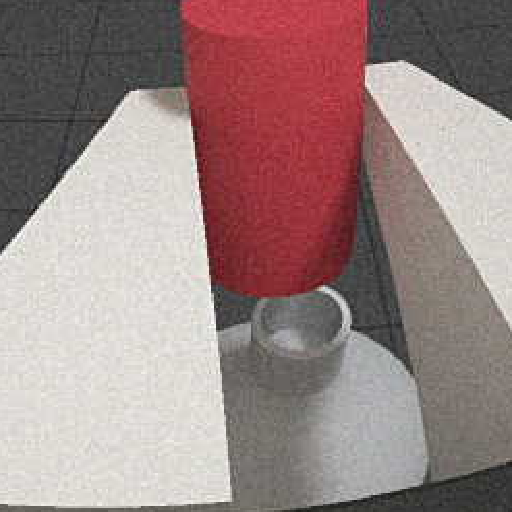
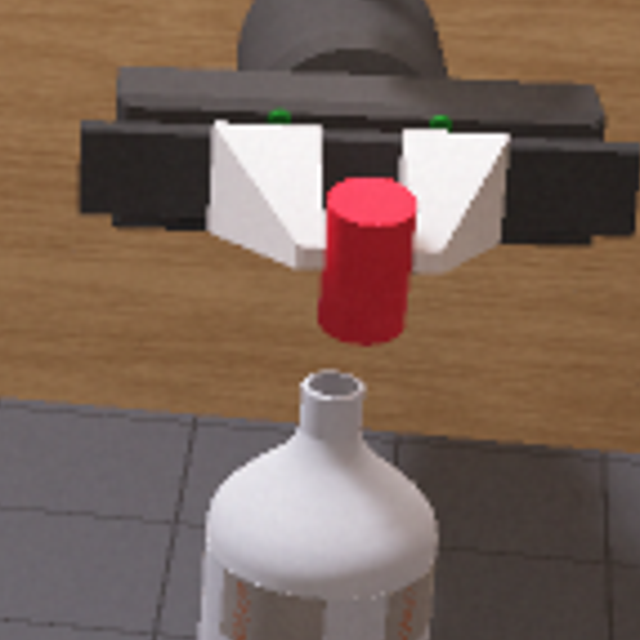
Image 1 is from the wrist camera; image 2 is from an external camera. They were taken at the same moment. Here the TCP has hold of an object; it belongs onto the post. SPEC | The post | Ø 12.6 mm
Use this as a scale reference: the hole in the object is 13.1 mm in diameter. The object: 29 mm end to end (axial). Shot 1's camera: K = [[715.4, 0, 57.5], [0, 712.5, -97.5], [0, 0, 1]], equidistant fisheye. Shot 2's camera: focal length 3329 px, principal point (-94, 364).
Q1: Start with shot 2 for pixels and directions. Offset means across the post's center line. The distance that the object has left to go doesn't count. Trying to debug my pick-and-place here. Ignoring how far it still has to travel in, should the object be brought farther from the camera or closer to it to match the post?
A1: Closer
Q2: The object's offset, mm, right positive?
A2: 4.4 mm
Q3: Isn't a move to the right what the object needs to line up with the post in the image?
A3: No
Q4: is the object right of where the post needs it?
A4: yes
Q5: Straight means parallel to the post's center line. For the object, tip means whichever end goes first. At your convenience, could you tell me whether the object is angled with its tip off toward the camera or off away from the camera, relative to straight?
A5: Away
